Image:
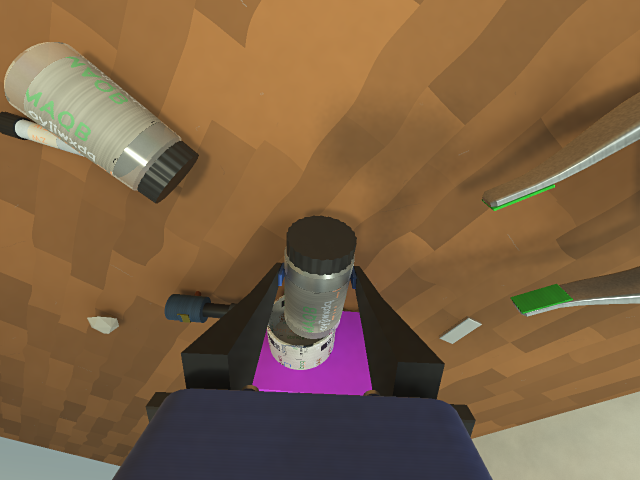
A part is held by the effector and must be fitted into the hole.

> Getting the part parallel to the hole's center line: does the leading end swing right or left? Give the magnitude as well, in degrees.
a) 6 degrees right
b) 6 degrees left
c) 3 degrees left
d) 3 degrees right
d

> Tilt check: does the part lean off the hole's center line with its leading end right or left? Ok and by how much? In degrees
Left, 3 degrees

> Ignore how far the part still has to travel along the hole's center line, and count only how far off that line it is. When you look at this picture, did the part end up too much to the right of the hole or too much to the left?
right

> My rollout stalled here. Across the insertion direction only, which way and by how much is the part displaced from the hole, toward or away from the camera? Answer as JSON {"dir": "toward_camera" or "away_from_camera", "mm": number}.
{"dir": "toward_camera", "mm": 2.3}

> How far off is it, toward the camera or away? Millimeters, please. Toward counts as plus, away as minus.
+2.3 mm

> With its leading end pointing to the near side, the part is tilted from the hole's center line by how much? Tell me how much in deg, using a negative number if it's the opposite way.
-4

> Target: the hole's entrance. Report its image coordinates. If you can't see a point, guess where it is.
[301, 316]

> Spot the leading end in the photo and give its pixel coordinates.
[312, 314]

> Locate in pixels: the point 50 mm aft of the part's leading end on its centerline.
[317, 271]

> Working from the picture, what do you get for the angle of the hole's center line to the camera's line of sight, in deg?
39 degrees

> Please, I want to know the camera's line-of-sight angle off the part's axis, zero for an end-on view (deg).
35 degrees

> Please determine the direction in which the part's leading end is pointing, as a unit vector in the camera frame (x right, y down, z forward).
[-0.09, 0.75, 0.66]

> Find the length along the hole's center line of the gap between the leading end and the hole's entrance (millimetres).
4.7 mm

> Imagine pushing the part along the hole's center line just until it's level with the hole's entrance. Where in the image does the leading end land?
[312, 318]

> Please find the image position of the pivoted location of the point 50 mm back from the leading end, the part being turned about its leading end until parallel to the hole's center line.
[313, 267]

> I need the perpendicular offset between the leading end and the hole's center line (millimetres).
9.2 mm
